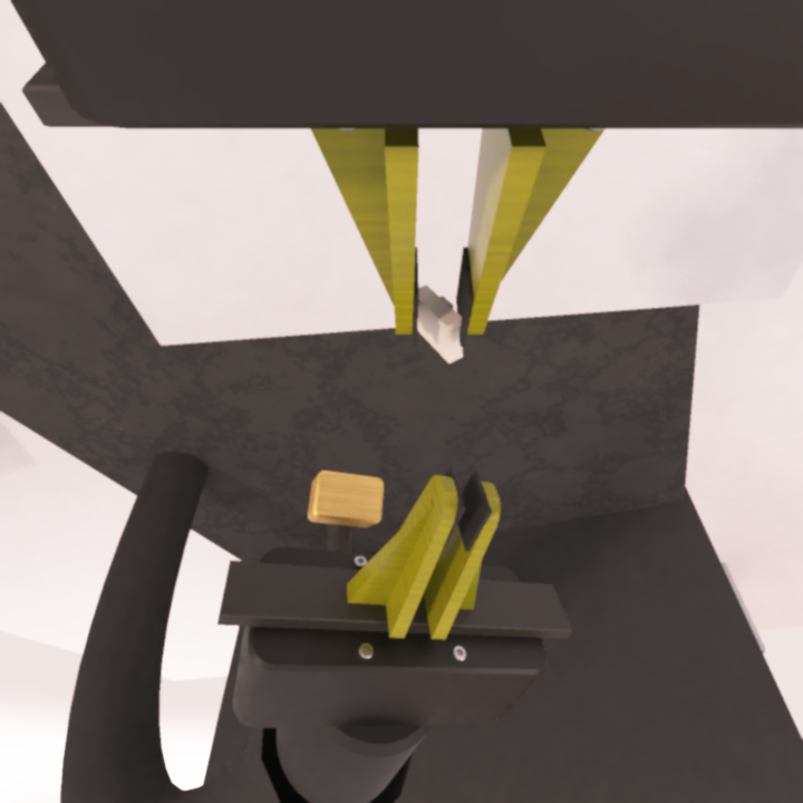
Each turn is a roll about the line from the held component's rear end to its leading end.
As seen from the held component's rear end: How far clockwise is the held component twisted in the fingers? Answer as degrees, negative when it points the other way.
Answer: -29
